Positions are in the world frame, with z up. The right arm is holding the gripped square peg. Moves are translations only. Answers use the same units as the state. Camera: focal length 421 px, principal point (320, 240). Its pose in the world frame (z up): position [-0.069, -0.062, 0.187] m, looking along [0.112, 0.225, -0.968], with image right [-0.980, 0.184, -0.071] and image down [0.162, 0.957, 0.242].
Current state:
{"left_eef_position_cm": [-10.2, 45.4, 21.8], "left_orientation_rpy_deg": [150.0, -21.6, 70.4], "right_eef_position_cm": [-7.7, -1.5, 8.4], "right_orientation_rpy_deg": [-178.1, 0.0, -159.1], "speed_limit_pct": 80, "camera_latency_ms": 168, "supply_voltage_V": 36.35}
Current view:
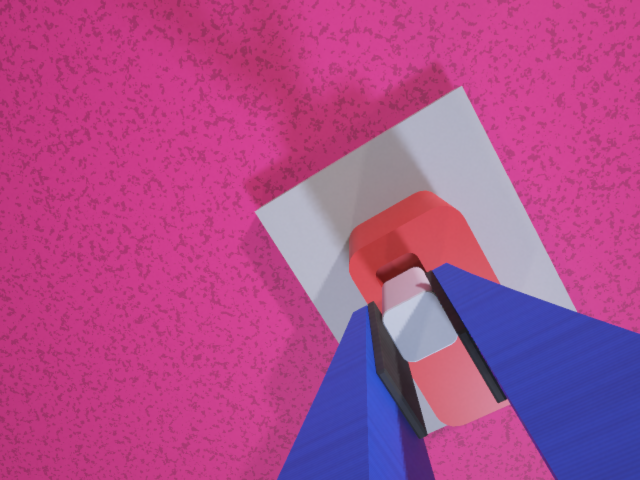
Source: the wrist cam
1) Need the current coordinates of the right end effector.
[-7.7, -1.5, 8.4]
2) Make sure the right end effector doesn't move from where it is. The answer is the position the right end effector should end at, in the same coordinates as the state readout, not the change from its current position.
[-7.7, -1.5, 8.4]
